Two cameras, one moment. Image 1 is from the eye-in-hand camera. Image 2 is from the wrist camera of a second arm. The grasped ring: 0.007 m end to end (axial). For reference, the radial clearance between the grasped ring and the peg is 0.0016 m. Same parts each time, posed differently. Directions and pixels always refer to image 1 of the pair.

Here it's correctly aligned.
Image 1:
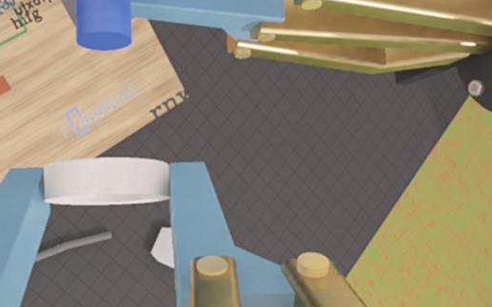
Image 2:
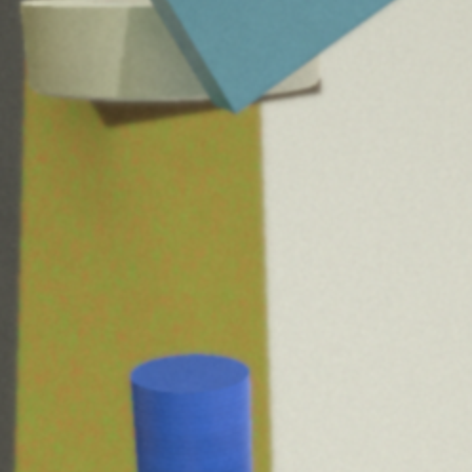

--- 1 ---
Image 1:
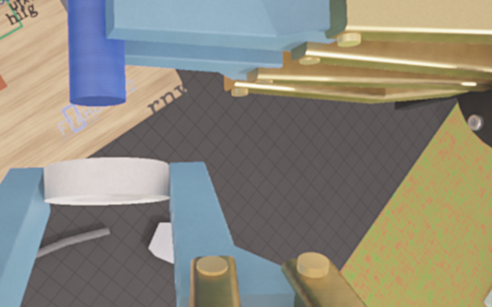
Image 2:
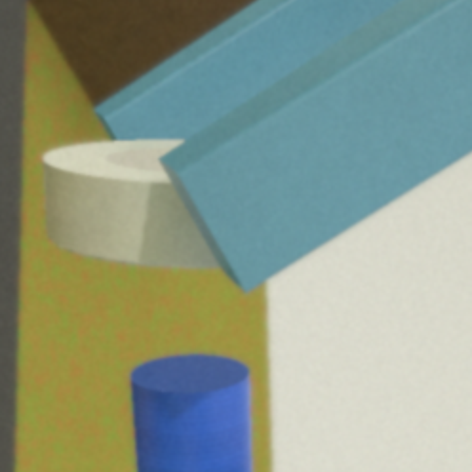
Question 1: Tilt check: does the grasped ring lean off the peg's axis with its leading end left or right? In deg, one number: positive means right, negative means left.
0
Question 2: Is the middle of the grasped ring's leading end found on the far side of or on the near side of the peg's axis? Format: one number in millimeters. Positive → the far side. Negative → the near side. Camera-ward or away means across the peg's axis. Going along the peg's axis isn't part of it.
-0.2
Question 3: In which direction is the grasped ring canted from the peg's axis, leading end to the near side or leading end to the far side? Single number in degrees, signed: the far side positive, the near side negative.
3
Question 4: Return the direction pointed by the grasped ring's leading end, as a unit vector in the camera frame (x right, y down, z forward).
[-0.03, -0.99, 0.10]
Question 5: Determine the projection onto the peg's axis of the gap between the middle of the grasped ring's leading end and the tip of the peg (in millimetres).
14.6 mm

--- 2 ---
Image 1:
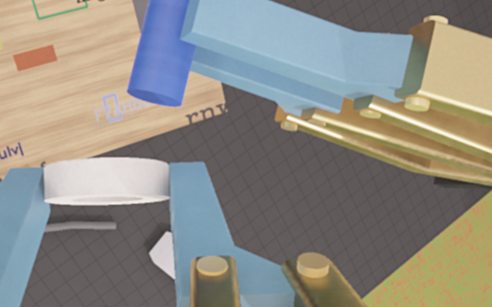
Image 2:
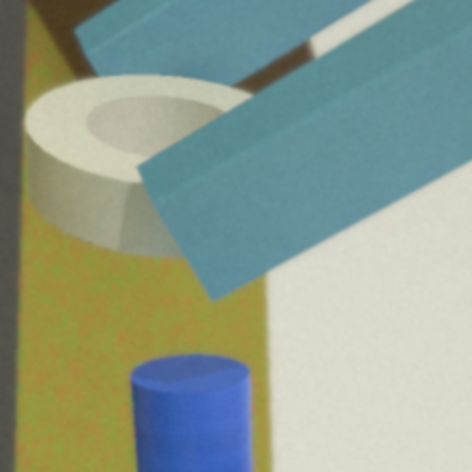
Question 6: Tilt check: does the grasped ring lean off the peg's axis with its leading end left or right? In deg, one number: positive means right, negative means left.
-15
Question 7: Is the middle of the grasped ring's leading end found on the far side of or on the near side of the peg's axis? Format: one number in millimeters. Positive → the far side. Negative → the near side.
1.1
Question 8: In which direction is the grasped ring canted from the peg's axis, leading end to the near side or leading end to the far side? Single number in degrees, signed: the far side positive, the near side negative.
4
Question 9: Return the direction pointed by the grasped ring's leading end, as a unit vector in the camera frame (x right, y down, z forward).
[-0.03, -0.99, 0.10]
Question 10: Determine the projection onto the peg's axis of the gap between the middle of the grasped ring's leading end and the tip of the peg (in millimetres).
17.2 mm

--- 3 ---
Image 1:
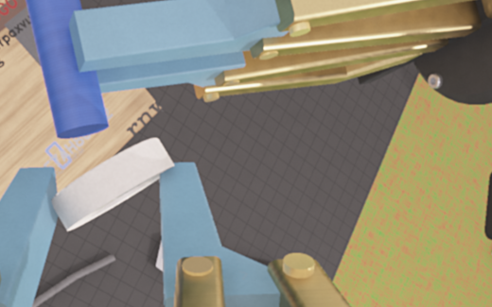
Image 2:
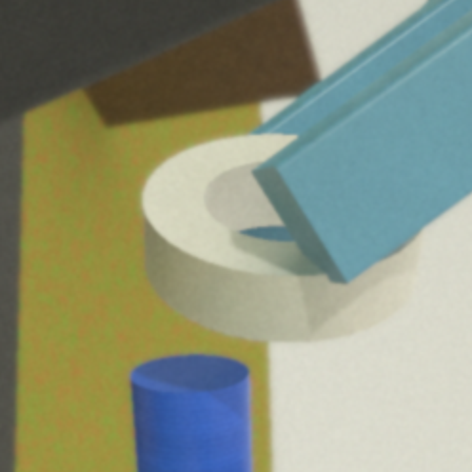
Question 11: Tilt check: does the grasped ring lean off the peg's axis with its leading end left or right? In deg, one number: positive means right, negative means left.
-18
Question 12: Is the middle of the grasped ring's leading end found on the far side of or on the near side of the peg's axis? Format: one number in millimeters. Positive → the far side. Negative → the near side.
-9.4
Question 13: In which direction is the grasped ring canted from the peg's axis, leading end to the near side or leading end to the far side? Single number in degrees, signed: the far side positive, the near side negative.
0
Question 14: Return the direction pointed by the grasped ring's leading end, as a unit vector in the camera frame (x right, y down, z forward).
[-0.52, -0.85, 0.04]
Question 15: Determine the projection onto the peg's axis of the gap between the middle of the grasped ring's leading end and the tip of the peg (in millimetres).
11.3 mm
